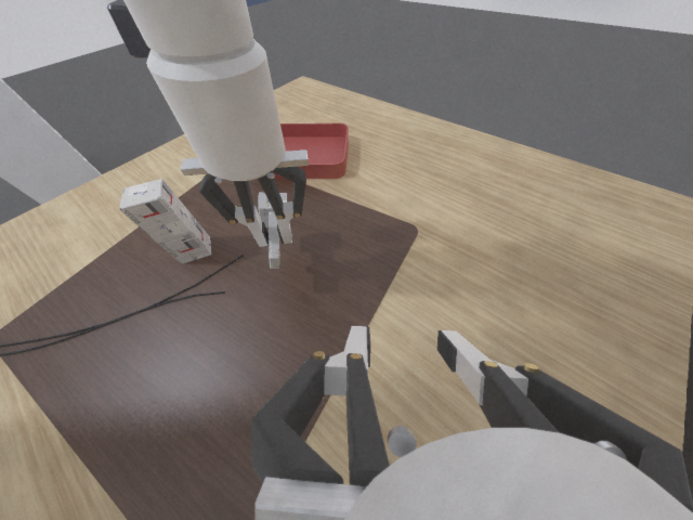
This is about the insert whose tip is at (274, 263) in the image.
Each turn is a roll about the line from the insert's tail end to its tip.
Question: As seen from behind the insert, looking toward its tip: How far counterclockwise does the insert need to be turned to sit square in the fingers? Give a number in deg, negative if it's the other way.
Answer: -9
